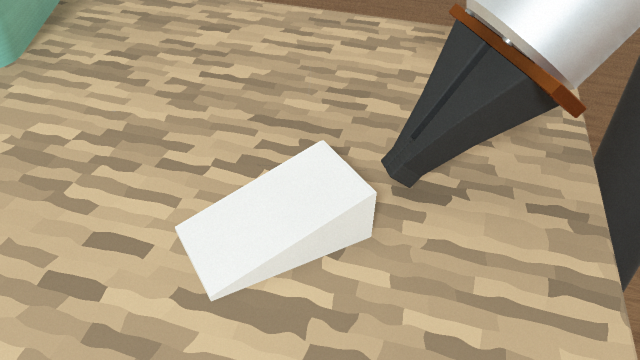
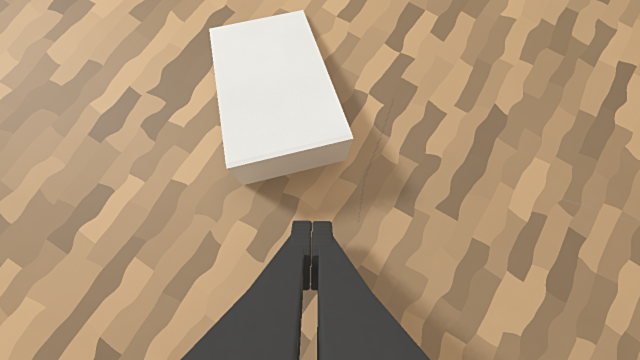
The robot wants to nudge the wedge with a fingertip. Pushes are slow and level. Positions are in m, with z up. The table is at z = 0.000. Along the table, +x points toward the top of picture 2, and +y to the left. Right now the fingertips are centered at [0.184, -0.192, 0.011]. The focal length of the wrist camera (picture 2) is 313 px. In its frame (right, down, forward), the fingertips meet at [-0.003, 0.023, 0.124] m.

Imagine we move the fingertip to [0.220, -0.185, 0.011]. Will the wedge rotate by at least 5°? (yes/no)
no

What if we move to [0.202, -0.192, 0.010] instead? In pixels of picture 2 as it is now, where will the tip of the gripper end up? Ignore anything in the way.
[312, 193]
